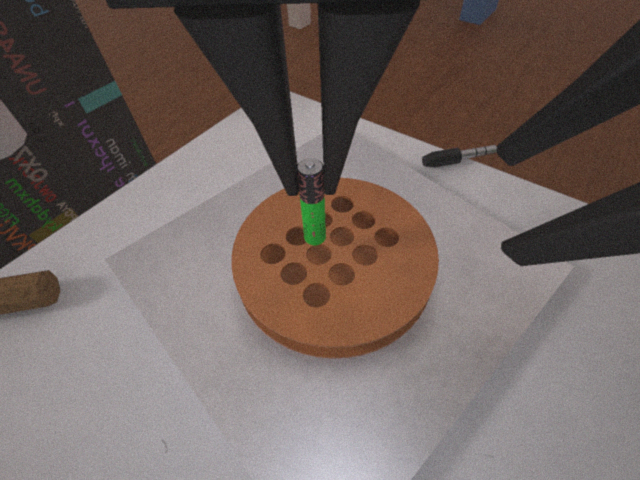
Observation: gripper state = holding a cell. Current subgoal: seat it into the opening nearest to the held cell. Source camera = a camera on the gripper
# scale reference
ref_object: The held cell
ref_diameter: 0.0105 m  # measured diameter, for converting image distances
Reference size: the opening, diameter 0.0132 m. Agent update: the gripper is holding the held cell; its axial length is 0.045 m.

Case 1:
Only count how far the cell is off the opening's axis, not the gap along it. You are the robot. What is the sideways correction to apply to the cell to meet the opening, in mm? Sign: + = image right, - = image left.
+1.2 mm
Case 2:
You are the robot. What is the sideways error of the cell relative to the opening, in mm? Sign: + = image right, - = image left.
-1.2 mm
